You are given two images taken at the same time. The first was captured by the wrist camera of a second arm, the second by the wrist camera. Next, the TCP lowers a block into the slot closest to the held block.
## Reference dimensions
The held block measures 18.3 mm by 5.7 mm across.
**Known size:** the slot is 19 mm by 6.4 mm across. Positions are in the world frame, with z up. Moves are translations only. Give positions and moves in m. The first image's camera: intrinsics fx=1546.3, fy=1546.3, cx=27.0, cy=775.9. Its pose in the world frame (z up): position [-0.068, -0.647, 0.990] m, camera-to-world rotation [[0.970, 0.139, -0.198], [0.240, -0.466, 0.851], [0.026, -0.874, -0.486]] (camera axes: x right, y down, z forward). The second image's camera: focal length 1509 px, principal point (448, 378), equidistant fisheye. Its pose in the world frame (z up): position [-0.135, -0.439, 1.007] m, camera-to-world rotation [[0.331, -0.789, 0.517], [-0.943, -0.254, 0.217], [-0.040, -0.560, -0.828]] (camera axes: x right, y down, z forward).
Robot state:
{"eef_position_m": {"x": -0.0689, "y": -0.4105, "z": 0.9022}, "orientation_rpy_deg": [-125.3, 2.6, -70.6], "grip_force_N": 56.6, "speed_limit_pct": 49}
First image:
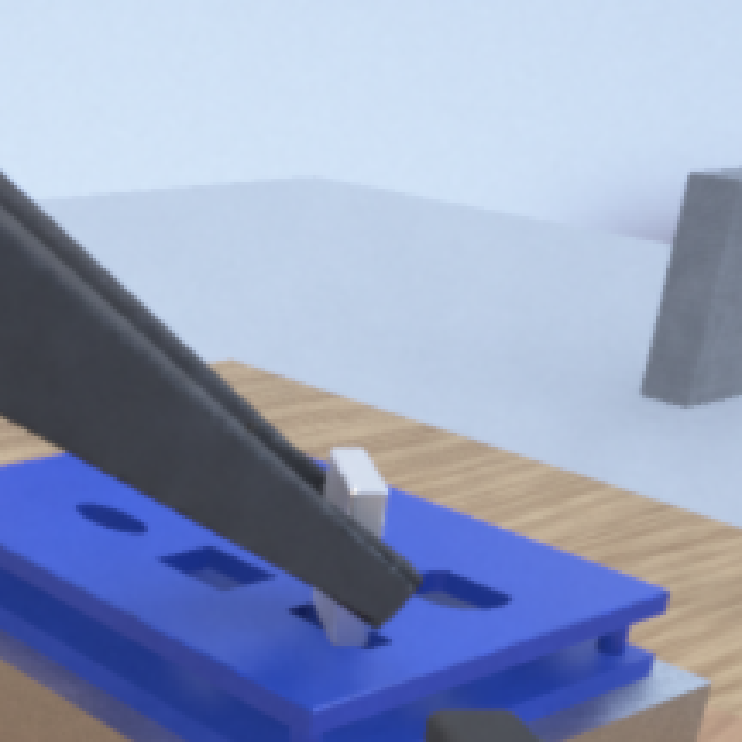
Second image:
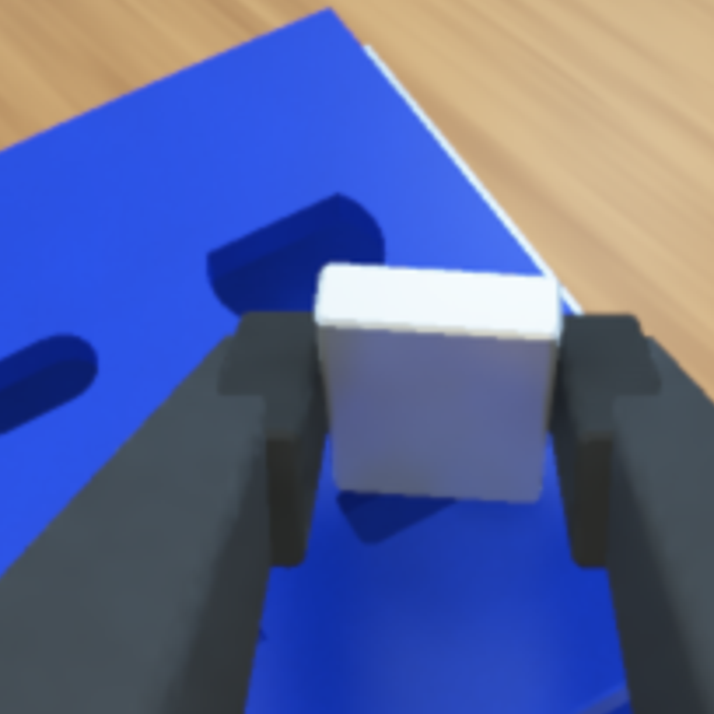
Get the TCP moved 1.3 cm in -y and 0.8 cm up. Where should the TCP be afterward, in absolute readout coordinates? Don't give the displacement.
{"x": -0.0689, "y": -0.4235, "z": 0.9102}
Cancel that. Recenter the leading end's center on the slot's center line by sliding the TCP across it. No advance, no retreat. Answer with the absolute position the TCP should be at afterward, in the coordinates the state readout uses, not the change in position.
{"x": -0.0688, "y": -0.4107, "z": 0.9022}
